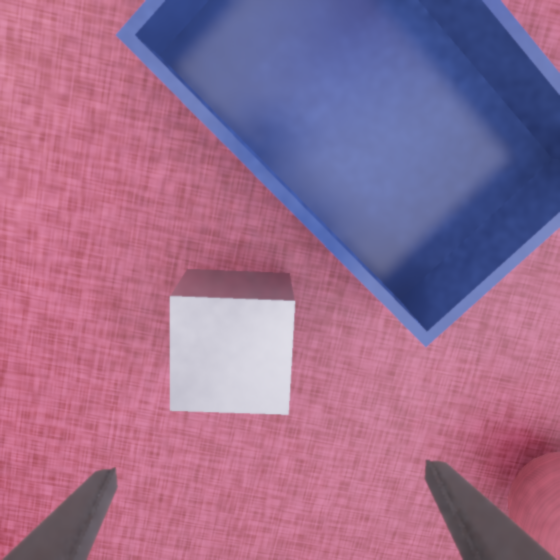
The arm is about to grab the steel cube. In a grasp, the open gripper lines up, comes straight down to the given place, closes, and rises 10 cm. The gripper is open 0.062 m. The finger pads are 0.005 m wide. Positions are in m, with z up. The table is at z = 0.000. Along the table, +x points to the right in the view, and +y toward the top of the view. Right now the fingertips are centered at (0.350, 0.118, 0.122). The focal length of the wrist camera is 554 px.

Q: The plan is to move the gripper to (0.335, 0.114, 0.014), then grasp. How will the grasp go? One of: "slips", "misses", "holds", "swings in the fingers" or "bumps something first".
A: holds

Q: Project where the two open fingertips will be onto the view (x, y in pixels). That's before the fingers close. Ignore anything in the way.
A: (151, 326) and (309, 323)

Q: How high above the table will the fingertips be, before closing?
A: 0.014 m
